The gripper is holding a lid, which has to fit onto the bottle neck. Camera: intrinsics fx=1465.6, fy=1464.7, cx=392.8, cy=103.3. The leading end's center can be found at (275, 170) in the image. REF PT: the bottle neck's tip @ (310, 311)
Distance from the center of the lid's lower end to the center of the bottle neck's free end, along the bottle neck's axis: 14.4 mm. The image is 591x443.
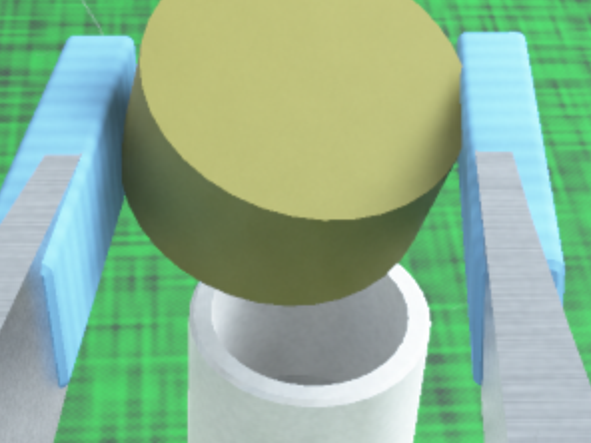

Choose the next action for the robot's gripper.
Tilt the lid's top 10° left and 15° away from the camera, pivoting on its leading end. Move the lid 4.1 mm right and 2.8 mm toward the camera. Then guide it straight on.
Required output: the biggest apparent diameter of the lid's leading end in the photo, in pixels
310 px
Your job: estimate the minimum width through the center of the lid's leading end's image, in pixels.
250 px
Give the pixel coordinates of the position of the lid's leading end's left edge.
(120, 144)
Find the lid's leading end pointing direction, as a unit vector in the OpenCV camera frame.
[-0.26, 0.59, 0.76]
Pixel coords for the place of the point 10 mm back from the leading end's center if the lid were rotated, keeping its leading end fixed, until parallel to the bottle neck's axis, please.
(280, 80)
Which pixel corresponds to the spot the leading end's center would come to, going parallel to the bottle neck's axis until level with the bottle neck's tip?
(268, 287)
